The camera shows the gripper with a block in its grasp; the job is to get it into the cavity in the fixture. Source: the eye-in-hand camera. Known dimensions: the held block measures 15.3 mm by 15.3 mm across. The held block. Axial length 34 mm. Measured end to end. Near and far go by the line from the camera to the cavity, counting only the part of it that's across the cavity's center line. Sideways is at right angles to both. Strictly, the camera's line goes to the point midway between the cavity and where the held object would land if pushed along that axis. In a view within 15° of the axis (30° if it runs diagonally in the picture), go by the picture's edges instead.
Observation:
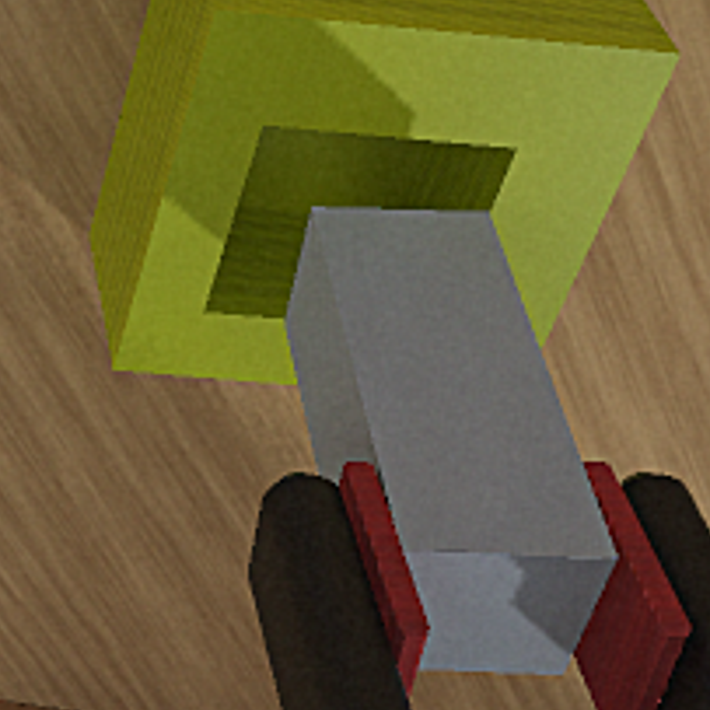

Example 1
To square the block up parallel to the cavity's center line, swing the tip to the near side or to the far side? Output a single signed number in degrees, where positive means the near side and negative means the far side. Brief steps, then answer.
If it were straight, the block would be seen about 47° from end-on
It's seen about 49° from end-on
Its tail end leans 49 - 47 = 2° to the far side, so its tip points to the near side
Answer: -2
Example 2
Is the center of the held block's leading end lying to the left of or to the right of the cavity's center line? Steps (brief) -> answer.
Tip at [383, 269], cavity at [354, 233]
Gap along the axis ≈ 5.2 mm
Pushed straight in, it lands at [368, 228]
Its miss has a component of 13.9 px right
Scale that way ≈ 11.08 px/mm
Offset = 13.9 / 11.08 = 1.3 mm
Answer: Right
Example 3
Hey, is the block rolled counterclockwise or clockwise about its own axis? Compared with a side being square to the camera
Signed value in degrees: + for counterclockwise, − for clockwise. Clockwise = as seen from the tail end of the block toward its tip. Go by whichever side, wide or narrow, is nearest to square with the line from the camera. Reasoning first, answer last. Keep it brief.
Across its tip, its midline runs from [297, 266] to [469, 271]
Square to the camera, that would run from [298, 287] to [470, 250]
So it's rolled about 21° clockwise
Answer: -21
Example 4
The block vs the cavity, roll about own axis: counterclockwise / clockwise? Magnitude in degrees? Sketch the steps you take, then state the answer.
Across its tip, its midline runs from [297, 266] to [469, 271]
Matched to the cavity, that would run from [299, 260] to [467, 278]
So it's rolled about 6° counterclockwise
Answer: 6 degrees counterclockwise
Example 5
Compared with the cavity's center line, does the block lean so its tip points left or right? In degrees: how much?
3 degrees right
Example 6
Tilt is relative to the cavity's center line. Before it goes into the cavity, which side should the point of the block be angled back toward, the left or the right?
It should be angled back toward the left.
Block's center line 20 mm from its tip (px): [438, 456]
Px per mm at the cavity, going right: 11.1
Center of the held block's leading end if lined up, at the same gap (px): [369, 273]
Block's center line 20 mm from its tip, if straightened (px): [450, 446]
